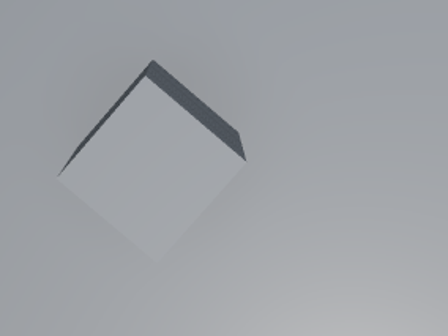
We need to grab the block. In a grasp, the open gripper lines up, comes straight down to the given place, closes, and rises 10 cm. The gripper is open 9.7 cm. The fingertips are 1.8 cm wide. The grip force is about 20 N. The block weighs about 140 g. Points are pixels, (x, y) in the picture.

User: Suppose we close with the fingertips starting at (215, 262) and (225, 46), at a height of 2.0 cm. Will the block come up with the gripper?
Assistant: No
